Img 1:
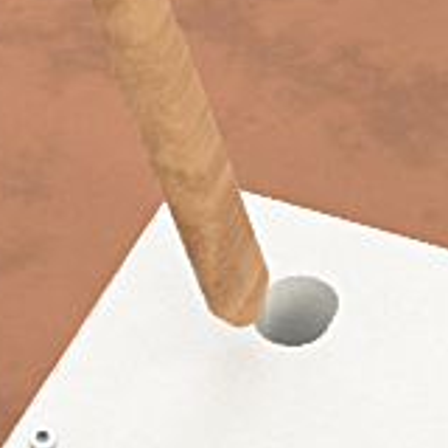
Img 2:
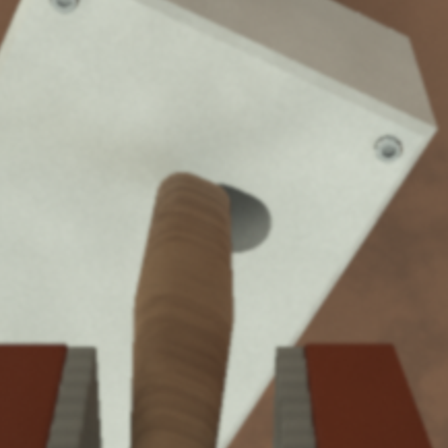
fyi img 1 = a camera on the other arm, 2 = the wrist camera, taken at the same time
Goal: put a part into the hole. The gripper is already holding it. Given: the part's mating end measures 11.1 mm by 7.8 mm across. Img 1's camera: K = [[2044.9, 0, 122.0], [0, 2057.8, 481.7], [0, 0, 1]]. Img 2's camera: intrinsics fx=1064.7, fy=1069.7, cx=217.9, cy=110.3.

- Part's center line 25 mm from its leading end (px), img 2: [189, 249]
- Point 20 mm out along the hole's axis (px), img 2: [222, 295]
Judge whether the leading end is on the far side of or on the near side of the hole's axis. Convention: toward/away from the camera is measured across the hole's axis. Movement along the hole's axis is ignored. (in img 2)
Near side
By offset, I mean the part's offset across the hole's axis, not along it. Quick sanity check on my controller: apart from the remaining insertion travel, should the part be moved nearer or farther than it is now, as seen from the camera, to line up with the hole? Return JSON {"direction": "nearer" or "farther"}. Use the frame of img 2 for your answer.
{"direction": "farther"}
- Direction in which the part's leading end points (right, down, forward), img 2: [0.00, -0.20, 0.98]
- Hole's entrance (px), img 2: [226, 218]
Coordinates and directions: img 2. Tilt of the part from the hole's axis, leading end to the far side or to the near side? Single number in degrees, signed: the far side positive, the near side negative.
15
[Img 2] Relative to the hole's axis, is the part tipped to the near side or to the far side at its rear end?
Near side
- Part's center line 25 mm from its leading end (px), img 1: [196, 179]
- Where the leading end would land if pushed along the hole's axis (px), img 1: [246, 336]
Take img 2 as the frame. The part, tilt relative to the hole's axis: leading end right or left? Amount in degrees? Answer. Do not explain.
1 degree left
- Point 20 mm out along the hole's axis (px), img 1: [298, 207]
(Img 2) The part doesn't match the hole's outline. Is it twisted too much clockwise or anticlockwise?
anticlockwise
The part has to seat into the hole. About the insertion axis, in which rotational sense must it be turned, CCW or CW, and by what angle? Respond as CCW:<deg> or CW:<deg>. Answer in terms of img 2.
CW:3
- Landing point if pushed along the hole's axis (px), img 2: [195, 176]
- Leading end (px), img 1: [246, 310]
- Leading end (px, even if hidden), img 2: [193, 194]
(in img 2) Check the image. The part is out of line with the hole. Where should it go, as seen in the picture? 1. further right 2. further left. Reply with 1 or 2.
1
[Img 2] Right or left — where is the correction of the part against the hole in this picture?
Right
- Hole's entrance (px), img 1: [296, 310]
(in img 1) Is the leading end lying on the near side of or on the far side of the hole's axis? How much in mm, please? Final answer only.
5 mm to the near side
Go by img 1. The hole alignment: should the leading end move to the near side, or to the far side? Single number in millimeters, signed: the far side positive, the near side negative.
5
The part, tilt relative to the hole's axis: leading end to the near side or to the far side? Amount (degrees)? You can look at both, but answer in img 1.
1 degree to the near side
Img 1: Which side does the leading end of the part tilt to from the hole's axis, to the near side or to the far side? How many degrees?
1 degree to the near side
